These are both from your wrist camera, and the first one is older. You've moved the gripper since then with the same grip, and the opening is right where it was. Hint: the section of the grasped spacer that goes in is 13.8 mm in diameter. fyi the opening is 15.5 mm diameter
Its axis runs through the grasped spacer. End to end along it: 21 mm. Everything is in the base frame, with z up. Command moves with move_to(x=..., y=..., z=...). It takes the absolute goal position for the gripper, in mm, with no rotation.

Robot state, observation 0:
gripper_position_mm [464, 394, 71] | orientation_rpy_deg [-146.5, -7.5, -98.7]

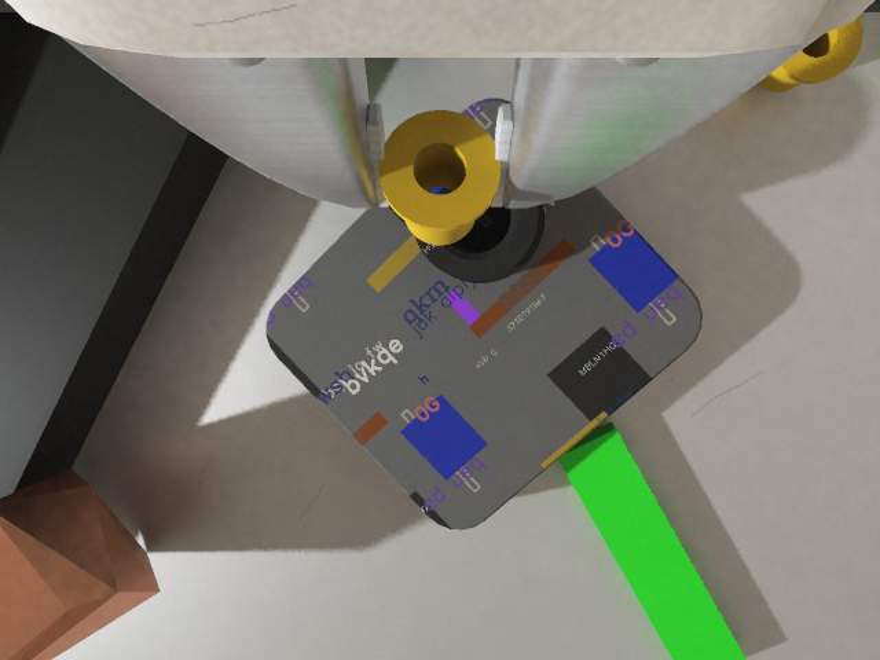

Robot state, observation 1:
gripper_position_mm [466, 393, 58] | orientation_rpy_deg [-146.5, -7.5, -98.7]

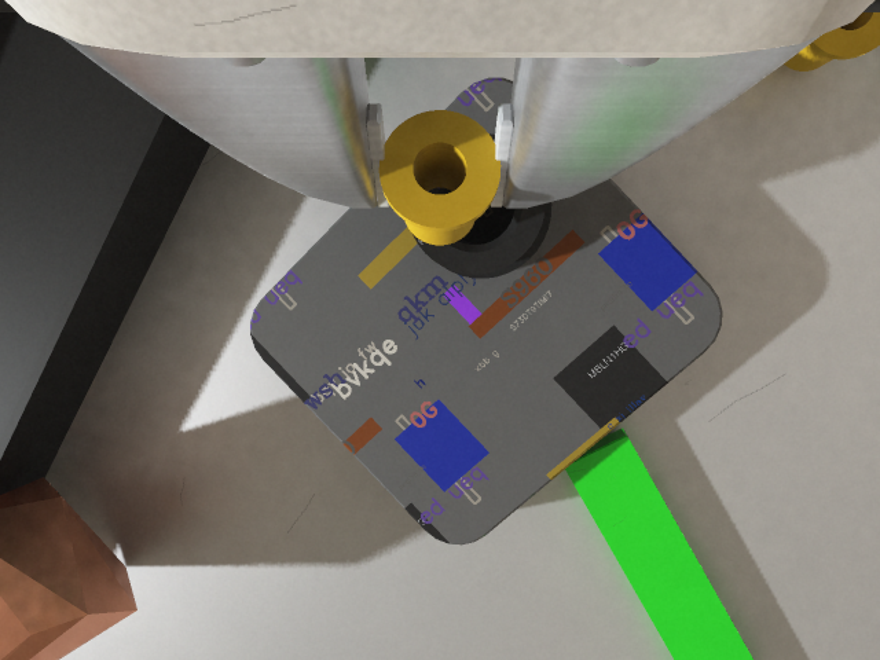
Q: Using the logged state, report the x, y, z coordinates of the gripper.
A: [466, 393, 58]

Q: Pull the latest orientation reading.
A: [-146.5, -7.5, -98.7]

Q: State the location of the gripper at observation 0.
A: [464, 394, 71]
